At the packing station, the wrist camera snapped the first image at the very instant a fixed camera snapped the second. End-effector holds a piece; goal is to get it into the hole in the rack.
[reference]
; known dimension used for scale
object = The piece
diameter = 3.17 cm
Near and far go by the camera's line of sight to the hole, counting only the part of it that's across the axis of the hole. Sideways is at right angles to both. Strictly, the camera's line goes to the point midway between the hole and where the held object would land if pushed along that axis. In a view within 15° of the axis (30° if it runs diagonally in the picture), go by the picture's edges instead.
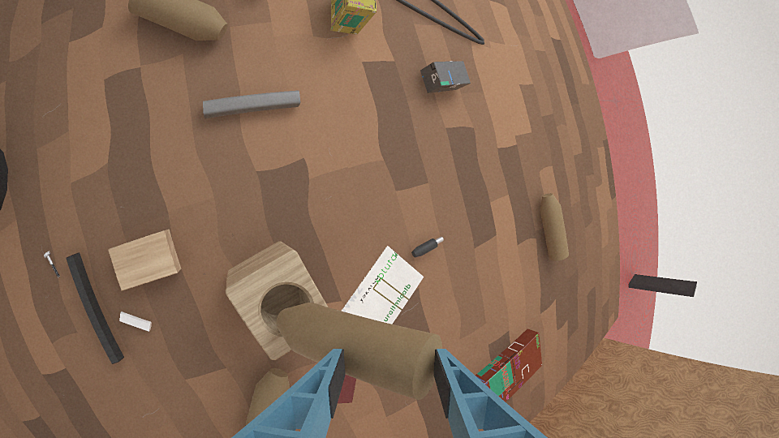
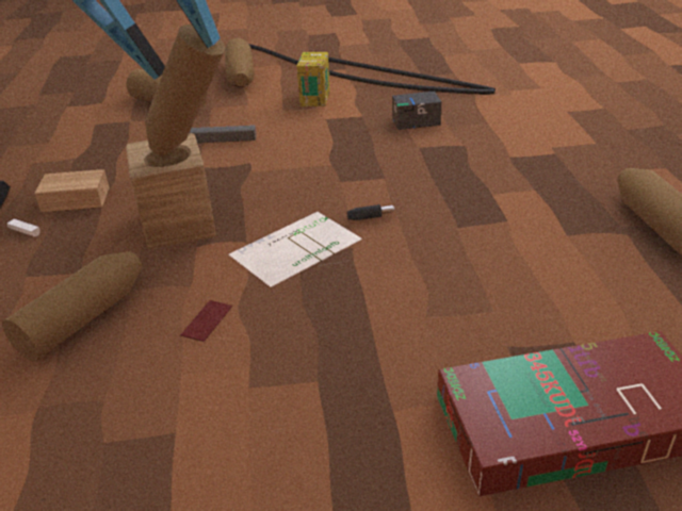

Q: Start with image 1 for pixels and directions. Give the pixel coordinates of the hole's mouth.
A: [286, 310]
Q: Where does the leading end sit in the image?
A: [285, 320]
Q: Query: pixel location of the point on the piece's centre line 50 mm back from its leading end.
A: [348, 343]
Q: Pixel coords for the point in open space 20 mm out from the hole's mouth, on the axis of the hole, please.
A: [292, 320]
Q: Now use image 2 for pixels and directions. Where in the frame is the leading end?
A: [158, 148]
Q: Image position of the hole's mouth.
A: [165, 155]
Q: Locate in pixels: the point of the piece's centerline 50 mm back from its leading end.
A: [180, 94]
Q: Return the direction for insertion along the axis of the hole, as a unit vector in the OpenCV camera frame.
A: [0.04, 0.81, 0.58]
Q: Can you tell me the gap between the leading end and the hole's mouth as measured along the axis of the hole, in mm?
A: 7.8 mm
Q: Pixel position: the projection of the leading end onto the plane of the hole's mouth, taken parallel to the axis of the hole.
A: [161, 157]
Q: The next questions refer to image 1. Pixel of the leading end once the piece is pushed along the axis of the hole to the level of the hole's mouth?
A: [283, 316]
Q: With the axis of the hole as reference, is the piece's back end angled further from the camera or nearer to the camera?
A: Further
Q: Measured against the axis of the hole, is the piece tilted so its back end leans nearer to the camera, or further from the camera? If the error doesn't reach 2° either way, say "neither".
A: Further
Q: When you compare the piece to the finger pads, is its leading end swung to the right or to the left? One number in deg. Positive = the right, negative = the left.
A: -58.8
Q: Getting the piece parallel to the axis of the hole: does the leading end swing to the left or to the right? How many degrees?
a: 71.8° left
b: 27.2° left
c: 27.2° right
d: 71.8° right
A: c
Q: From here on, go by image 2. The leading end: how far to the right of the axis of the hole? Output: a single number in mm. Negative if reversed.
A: -3.9
